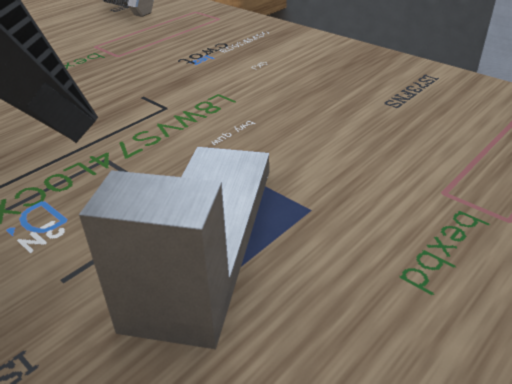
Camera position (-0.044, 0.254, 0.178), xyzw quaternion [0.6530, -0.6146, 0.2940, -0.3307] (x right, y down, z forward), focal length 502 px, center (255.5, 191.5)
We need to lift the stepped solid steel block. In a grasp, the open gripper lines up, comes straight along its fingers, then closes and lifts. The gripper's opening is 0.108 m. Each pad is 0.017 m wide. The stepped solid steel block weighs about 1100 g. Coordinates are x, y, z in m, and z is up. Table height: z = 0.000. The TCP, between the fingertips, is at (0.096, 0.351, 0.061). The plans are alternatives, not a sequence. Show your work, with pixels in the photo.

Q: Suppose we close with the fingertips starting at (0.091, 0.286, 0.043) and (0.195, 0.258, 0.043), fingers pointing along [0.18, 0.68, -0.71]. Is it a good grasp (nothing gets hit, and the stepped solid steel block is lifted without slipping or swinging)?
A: Open fingertips: (206, 256) and (284, 121)
Their height above the table: 0.043 m
Way in: a finger hits the stepped solid steel block at (207, 236).
Answer: No

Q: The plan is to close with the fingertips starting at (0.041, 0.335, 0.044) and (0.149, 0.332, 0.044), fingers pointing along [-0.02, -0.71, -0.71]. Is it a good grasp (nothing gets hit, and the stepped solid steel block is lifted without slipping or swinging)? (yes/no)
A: Open fingertips: (24, 361) and (127, 164)
Their height above the table: 0.044 m
Way in: clear.
Between the pads: nothing. They close 0.001 m short of it.
Answer: no
